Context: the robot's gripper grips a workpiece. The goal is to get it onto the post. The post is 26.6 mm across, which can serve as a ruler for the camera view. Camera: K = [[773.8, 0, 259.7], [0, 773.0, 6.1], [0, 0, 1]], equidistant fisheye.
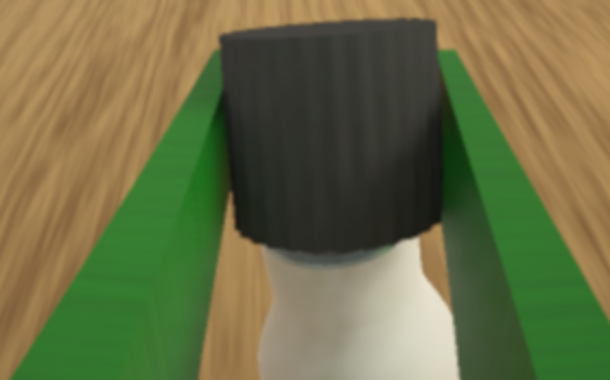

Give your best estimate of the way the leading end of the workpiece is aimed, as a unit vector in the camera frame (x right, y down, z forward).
[0.07, 1.00, 0.03]

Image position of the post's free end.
(335, 214)

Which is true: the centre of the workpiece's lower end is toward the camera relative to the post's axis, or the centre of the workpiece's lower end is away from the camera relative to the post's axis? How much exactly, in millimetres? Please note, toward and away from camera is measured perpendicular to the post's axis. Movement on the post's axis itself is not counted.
toward, 8 mm

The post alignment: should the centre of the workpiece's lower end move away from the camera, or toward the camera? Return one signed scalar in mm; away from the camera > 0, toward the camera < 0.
8

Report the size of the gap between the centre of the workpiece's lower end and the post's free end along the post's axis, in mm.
6 mm

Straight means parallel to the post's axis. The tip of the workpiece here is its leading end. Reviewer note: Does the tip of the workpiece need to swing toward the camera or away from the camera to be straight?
The tip needs to swing 19° away from the camera.

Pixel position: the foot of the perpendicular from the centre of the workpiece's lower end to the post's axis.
(331, 186)

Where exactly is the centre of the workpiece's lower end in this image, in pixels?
(339, 217)

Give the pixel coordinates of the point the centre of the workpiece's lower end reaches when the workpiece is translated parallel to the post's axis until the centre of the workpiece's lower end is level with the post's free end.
(343, 245)

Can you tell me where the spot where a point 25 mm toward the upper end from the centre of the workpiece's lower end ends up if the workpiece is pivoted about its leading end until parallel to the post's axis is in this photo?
(315, 74)

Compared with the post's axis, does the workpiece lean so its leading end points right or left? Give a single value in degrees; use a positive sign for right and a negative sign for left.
-6

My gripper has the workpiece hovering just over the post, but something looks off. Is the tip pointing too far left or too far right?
Too far left.

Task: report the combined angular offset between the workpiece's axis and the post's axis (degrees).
20°
